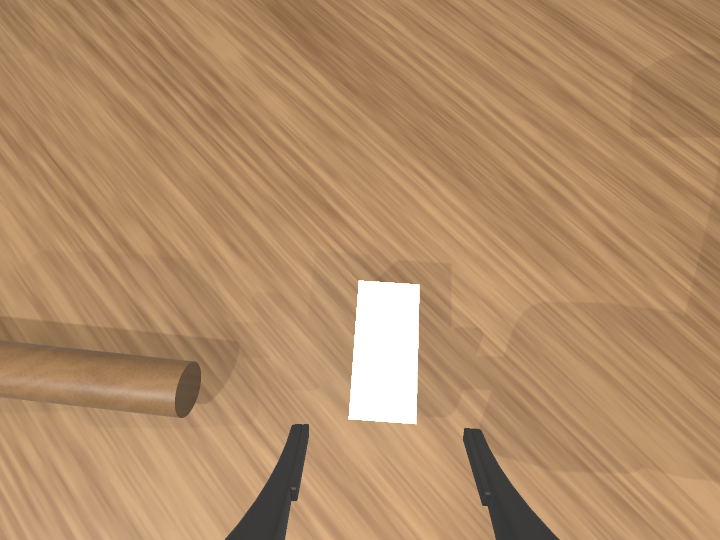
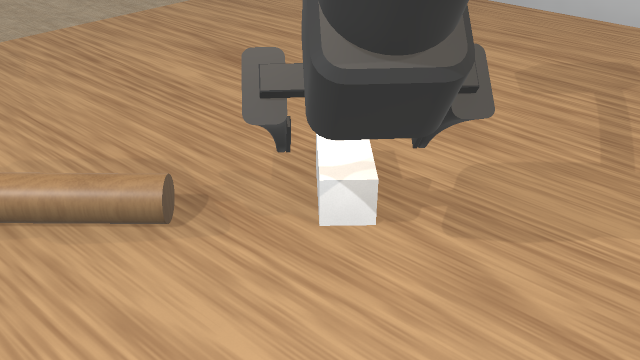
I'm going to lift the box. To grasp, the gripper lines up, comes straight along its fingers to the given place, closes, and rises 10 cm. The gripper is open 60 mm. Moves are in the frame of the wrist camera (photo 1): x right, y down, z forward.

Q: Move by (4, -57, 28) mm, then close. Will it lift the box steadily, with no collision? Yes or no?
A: No

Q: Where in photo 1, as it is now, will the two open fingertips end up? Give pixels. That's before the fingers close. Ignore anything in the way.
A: (326, 282) and (456, 284)

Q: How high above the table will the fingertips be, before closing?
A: 40 mm

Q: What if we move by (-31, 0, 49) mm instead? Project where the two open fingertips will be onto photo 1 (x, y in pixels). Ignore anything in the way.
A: (260, 390) and (377, 393)
